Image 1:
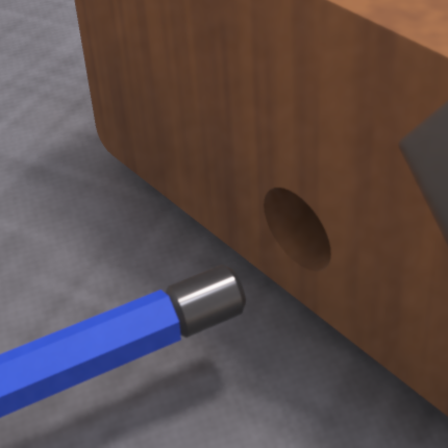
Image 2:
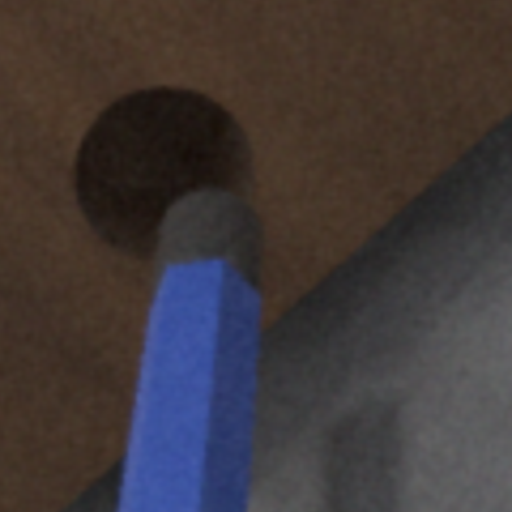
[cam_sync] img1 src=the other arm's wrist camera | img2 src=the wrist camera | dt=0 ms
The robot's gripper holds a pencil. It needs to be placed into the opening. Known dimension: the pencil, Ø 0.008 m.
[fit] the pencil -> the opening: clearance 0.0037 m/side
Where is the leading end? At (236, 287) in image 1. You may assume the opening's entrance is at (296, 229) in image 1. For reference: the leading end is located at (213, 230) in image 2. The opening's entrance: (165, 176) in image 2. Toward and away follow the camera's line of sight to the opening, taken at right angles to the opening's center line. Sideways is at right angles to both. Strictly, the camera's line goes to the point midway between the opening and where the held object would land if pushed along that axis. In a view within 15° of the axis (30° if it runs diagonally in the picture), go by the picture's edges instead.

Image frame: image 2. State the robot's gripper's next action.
Tilt the pencil's tail end 15° right and 5° toward the camera, pivoting on its leading end. Then slide it straight in.
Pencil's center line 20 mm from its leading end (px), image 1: (113, 338)
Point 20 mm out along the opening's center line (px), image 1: (201, 296)
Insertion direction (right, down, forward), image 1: [0.72, -0.40, 0.56]
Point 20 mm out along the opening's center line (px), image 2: (199, 255)
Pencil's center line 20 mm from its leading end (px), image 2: (197, 374)
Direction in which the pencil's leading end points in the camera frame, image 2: [-0.03, -0.61, 0.79]
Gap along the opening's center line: 14 mm
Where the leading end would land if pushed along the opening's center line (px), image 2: (188, 176)
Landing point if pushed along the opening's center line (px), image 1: (302, 239)
